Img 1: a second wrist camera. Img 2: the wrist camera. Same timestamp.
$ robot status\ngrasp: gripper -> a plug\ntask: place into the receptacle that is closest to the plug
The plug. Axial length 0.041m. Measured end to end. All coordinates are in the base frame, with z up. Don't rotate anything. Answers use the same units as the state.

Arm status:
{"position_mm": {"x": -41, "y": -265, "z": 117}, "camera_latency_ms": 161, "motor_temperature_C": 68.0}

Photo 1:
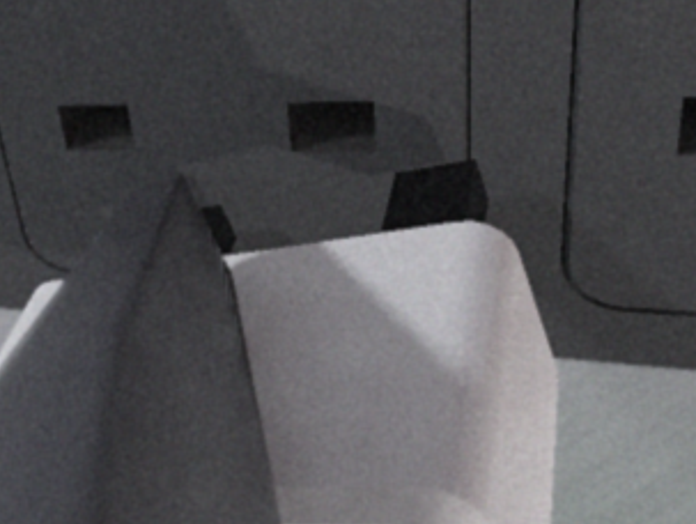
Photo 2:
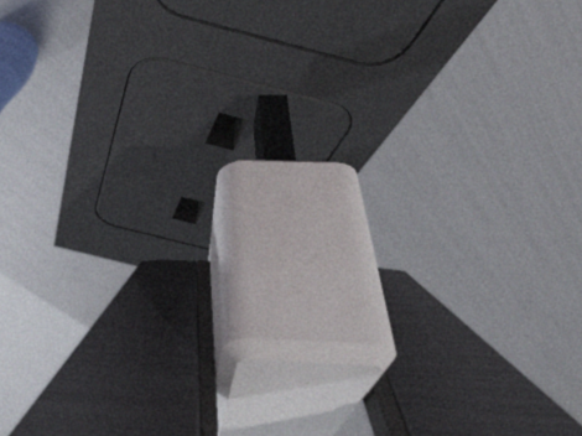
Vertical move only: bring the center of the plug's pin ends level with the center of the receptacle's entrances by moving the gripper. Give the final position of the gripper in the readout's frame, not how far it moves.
{"x": -41, "y": -265, "z": 114}
